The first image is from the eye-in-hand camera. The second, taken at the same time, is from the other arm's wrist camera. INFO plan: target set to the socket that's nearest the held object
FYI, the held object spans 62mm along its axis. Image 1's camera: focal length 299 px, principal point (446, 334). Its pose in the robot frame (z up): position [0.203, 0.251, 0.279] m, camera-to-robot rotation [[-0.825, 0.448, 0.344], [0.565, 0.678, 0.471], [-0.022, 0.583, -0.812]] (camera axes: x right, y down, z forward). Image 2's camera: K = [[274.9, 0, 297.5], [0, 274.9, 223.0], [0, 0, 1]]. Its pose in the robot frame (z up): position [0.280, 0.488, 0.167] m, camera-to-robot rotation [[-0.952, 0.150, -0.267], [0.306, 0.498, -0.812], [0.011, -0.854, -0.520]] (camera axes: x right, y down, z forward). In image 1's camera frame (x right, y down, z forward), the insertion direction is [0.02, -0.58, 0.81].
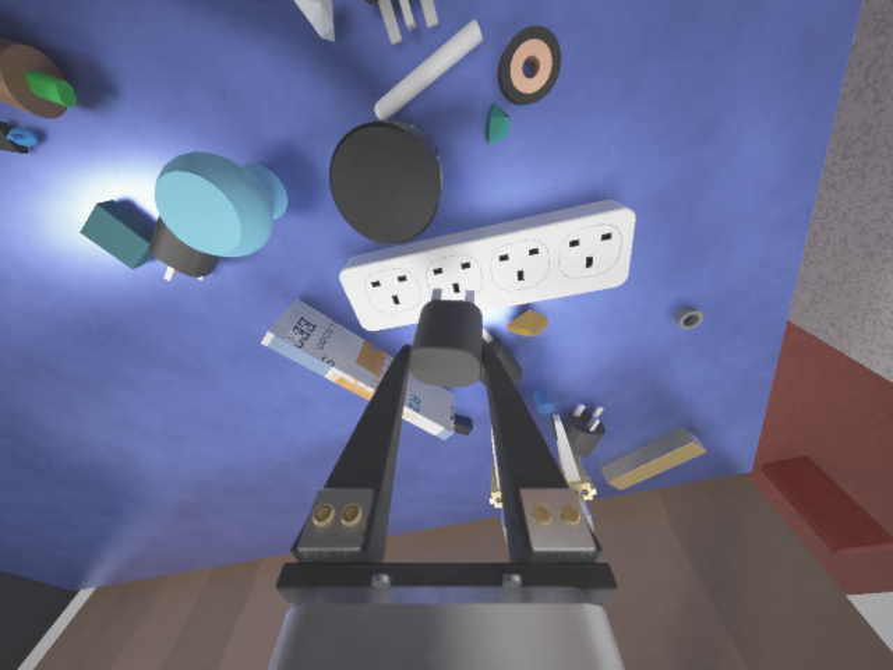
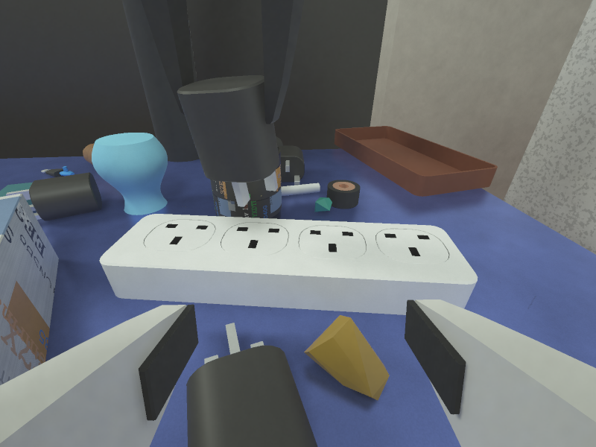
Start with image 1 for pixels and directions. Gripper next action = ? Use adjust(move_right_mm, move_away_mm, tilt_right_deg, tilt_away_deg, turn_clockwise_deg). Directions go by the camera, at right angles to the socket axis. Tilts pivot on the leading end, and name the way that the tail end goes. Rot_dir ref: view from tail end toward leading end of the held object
adjust(0.3, -2.7, 5, -7, -13)
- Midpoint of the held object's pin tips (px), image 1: (453, 302)
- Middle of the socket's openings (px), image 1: (454, 279)
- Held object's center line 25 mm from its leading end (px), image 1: (450, 325)
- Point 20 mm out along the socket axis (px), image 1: (454, 291)
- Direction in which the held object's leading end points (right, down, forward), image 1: [0.10, -0.68, 0.73]
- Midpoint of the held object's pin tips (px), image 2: (249, 196)
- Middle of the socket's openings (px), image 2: (255, 237)
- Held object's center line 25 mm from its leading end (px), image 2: (240, 157)
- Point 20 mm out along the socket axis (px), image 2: (253, 211)
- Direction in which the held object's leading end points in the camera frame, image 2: [0.10, 0.80, 0.60]
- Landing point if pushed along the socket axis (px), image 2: (253, 239)
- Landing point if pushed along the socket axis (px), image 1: (453, 282)
